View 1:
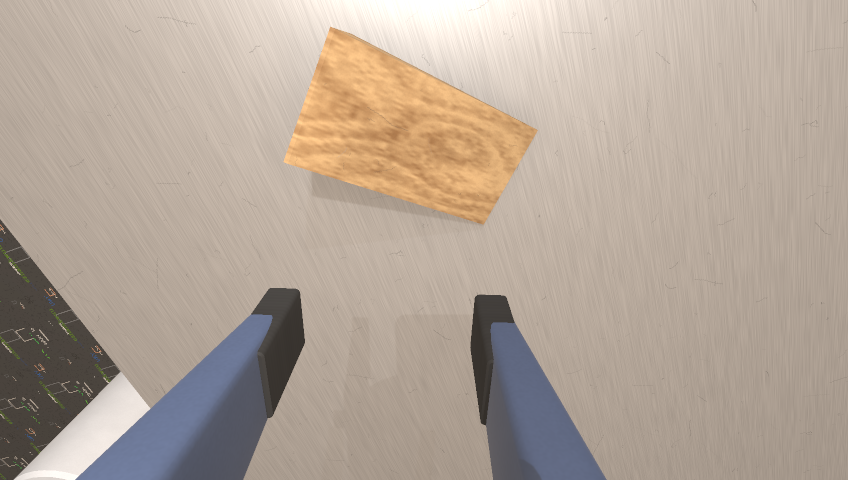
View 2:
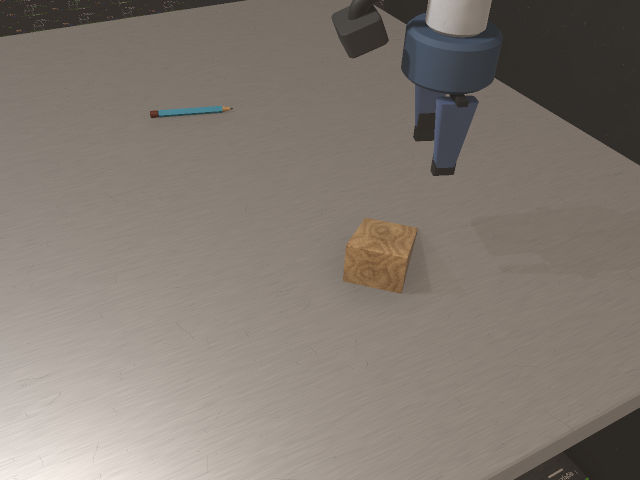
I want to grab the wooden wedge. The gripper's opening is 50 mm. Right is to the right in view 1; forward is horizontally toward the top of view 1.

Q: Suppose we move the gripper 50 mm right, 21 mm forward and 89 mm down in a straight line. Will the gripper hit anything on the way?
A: No
